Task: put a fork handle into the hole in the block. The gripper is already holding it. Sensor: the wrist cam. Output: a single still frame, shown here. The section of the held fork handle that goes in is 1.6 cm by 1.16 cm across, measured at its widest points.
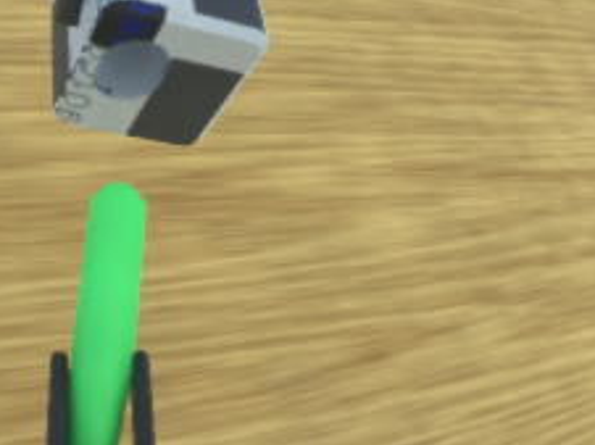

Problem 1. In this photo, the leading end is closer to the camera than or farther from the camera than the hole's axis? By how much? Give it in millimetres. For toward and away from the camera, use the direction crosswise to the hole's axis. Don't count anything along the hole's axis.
13.2 mm farther
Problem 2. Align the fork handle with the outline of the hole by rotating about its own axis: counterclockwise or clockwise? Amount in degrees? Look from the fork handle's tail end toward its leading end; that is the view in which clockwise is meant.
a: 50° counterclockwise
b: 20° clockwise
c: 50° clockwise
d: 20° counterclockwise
b
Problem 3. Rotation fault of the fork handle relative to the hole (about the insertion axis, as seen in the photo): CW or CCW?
CCW
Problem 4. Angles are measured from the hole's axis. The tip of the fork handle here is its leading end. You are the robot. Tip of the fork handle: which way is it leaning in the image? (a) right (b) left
a
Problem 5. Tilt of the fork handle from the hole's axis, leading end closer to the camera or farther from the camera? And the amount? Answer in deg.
4° farther
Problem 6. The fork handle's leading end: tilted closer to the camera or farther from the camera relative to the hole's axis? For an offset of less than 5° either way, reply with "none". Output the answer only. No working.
none
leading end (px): (119, 196)
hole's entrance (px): (131, 71)
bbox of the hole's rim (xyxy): [92, 40, 170, 99]
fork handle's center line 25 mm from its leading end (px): (108, 299)
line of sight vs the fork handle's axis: 54°
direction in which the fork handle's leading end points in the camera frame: [0.09, -0.80, 0.60]
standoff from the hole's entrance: 22.8 mm
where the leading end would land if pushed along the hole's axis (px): (113, 111)
